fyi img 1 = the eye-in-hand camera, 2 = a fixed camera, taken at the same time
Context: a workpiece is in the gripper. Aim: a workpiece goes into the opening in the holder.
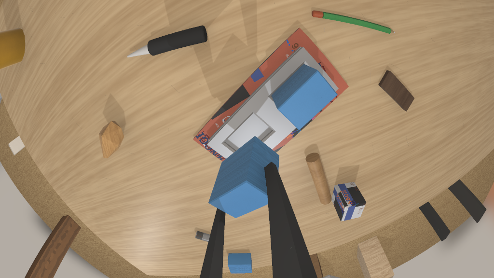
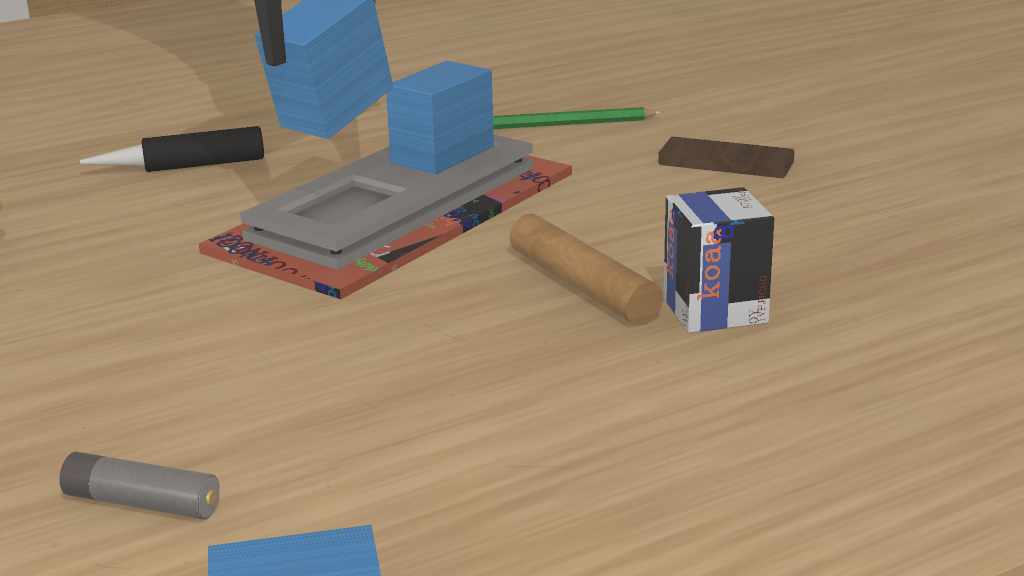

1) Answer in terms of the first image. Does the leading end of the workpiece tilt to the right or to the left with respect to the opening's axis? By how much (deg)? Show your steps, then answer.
Leading end at [249, 158]
30 mm back along its center line: [243, 185]
If it were straight, that would be at [249, 180]
The difference has a component of 6.0 px to the left
At about 1.33 px/mm, that's 6.0 / 1.33 = 4.5 mm
Its rear end leans asin(4.5 / 30) = 9° that way, so its leading end points to the right
So: 9° right
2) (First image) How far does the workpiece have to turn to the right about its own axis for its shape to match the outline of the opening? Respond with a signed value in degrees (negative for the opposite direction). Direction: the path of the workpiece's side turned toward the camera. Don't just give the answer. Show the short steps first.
Across its leading end, its midline runs from [237, 149] to [260, 166]
Matched to the opening, that would run from [238, 149] to [259, 166]
So it's rolled about 1° to the left
So: 1
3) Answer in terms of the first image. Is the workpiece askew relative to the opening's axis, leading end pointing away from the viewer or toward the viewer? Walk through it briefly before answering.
Leading end at [249, 158]
30 mm back along its center line: [243, 185]
If it were straight, that would be at [249, 180]
The difference has a component of 5.7 px away from the viewer
At about 1.0 px/mm, that's 5.7 / 1.0 = 5.7 mm
Its rear end leans asin(5.7 / 30) = 11° that way, so its leading end points toward the viewer
So: Toward
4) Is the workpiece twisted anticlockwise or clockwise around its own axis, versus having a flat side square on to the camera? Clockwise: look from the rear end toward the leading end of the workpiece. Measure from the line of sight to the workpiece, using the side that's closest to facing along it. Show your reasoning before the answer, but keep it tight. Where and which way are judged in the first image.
Across its leading end, its midline runs from [237, 149] to [260, 166]
Square to the camera, that would run from [234, 155] to [263, 161]
So it's rolled about 34° clockwise
So: Clockwise
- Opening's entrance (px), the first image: [248, 137]
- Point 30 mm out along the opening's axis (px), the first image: [248, 152]
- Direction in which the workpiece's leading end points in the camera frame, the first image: [0.15, -0.62, 0.77]
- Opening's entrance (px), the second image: [343, 198]
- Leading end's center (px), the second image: [337, 108]
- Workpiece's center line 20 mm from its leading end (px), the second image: [327, 67]
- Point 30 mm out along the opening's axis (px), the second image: [338, 135]
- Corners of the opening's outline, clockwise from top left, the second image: [283, 208], [353, 176], [400, 189], [331, 222]
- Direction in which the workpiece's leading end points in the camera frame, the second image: [0.15, 0.79, 0.60]
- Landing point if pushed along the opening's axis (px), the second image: [344, 197]
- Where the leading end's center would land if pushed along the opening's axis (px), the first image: [248, 136]
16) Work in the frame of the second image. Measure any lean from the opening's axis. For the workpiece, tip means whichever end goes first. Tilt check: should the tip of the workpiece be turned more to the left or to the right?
left
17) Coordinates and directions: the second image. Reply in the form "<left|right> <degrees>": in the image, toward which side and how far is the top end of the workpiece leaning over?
left 9
